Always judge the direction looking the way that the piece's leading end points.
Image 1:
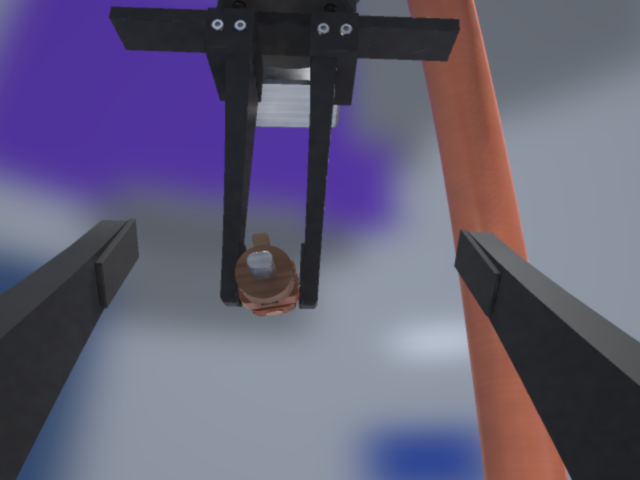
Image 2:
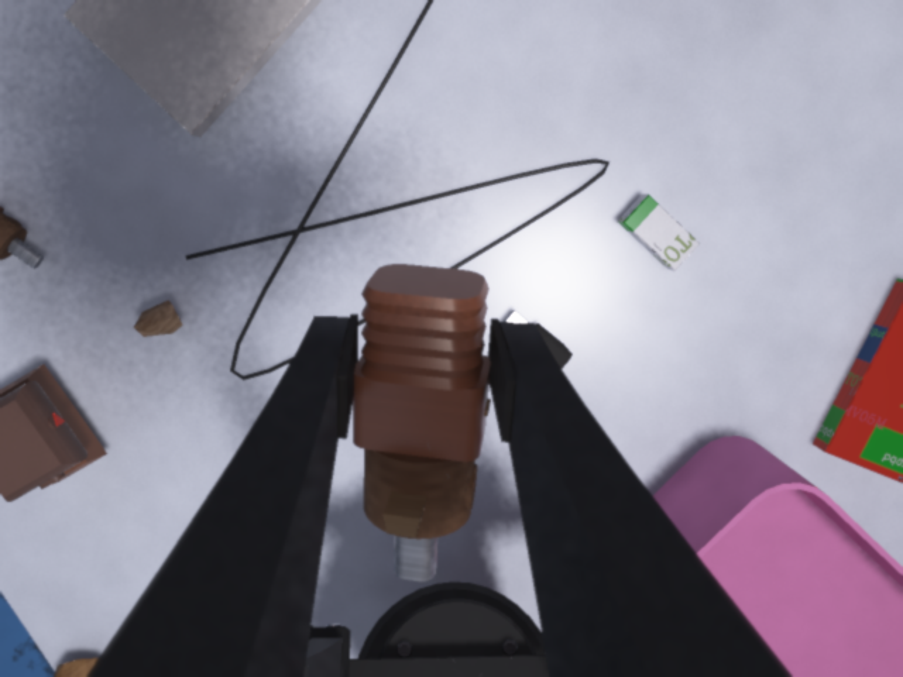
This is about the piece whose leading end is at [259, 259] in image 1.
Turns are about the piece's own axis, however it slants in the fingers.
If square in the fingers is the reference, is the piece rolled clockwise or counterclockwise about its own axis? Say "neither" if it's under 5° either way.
clockwise
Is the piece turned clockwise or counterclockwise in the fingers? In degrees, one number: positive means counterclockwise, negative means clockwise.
-11
